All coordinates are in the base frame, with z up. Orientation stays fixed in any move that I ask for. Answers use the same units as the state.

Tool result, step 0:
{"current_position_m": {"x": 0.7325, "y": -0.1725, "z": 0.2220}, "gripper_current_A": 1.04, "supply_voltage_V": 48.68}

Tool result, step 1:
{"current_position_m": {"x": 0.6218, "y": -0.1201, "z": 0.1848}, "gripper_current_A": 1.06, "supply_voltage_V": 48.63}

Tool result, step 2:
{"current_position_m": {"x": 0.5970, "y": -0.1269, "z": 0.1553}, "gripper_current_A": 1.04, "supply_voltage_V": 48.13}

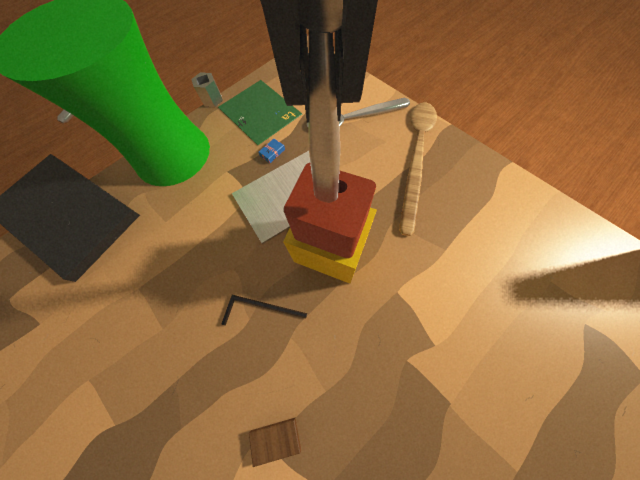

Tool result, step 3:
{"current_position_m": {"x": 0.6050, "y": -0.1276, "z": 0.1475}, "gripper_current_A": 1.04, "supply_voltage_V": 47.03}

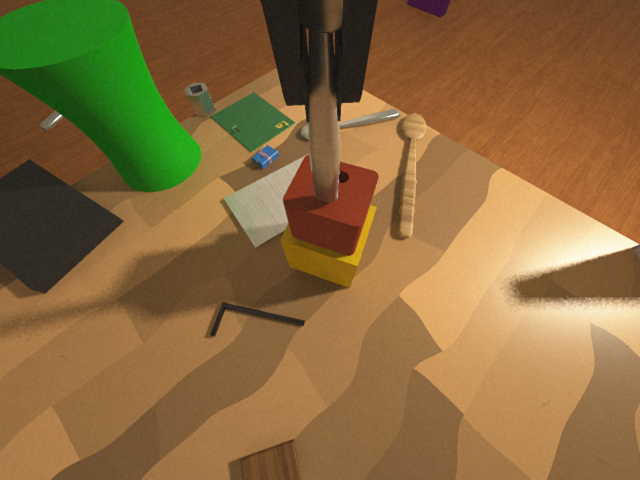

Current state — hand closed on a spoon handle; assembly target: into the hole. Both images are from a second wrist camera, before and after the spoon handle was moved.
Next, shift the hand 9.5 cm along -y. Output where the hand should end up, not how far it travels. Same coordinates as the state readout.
{"x": 0.6050, "y": -0.2226, "z": 0.1475}
